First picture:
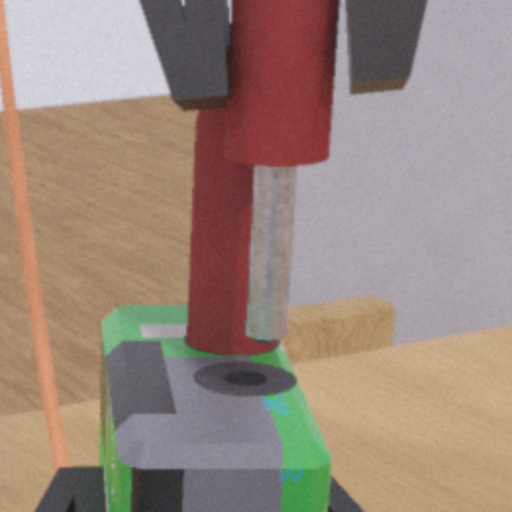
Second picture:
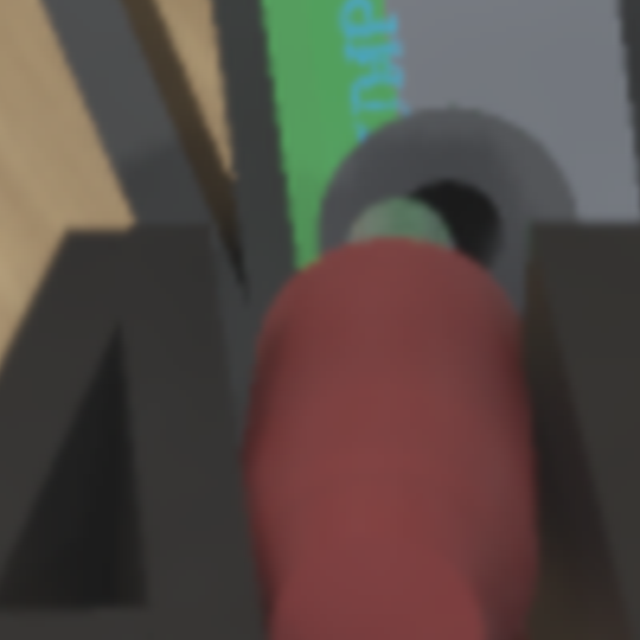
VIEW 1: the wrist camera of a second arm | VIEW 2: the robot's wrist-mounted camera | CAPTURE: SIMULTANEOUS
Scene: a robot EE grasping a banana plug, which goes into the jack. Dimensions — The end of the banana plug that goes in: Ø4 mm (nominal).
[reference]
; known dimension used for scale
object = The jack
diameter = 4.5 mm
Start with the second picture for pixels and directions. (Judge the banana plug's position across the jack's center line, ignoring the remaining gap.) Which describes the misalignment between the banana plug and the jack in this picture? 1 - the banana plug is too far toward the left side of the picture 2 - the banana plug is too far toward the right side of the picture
1
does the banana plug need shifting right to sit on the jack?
yes
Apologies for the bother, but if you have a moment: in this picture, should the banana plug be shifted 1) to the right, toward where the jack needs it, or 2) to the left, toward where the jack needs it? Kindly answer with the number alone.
1
